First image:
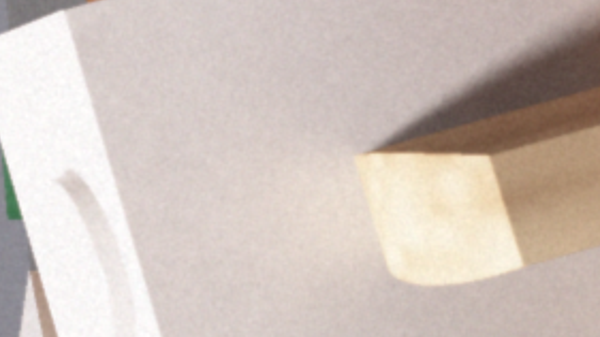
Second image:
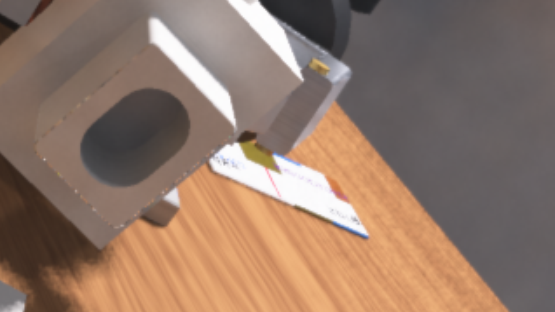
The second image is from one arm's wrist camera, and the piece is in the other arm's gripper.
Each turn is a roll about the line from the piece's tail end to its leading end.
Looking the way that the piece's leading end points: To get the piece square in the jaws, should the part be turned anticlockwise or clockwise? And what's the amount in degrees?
16.0 degrees clockwise

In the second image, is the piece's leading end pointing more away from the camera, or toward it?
toward

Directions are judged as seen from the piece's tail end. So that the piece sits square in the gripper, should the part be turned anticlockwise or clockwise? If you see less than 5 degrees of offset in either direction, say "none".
clockwise

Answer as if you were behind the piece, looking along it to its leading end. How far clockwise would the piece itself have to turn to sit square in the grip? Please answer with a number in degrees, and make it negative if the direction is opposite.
16.0
